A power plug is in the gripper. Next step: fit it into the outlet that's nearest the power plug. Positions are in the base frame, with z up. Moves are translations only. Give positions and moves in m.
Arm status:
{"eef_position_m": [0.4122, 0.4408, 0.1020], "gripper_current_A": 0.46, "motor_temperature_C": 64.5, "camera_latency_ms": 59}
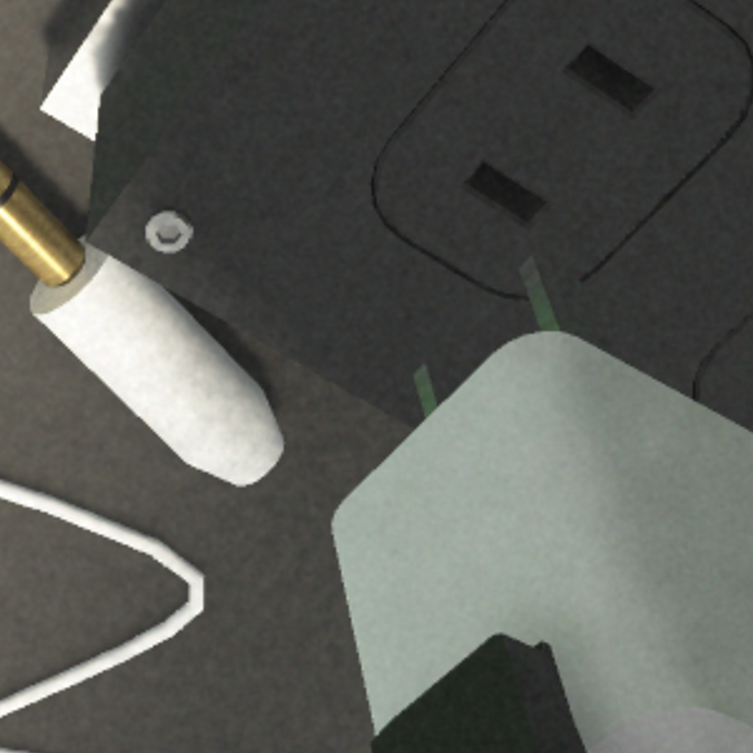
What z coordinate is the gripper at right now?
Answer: 0.1020 m

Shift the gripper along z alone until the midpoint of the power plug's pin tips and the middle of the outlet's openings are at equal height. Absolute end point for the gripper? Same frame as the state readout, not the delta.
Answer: [0.4122, 0.4408, 0.0867]

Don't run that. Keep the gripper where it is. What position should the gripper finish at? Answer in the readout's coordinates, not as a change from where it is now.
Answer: [0.4122, 0.4408, 0.1020]
